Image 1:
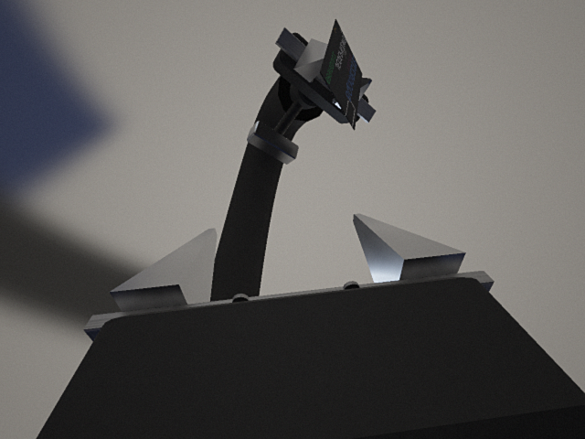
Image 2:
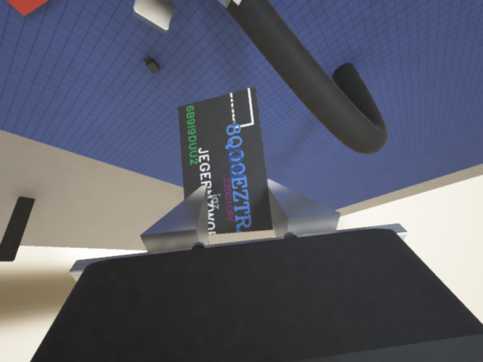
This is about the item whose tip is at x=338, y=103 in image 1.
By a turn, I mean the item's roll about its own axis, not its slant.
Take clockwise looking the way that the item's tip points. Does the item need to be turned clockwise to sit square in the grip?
Yes
